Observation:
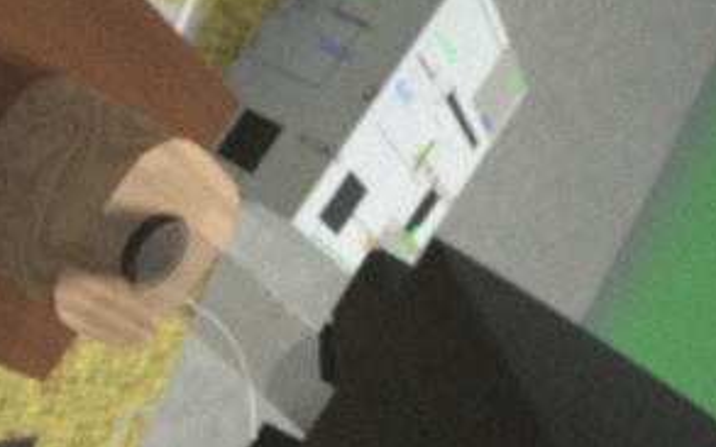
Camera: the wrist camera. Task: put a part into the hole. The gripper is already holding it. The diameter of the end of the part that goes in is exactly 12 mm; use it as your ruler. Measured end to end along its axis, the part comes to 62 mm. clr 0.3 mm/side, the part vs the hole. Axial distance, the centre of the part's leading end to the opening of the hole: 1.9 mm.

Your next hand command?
Tilt the part's tail end 4.5° up in the image, pivoting on its tip. Shift the part 1 mm down in the image and 1 mm away from the camera. Then push it straight in.
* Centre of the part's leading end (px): [163, 252]
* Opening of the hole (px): [155, 252]
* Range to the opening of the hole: 14.0 cm
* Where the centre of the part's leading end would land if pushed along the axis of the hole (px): [155, 247]
